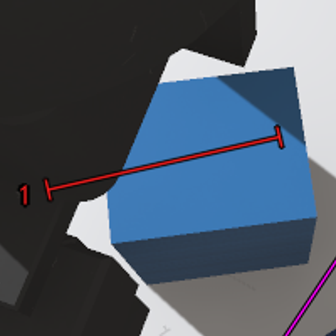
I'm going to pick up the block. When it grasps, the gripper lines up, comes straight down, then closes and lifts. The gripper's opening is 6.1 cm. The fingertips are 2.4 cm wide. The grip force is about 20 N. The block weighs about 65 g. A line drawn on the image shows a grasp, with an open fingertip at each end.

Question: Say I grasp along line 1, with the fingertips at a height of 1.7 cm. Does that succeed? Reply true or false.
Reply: false
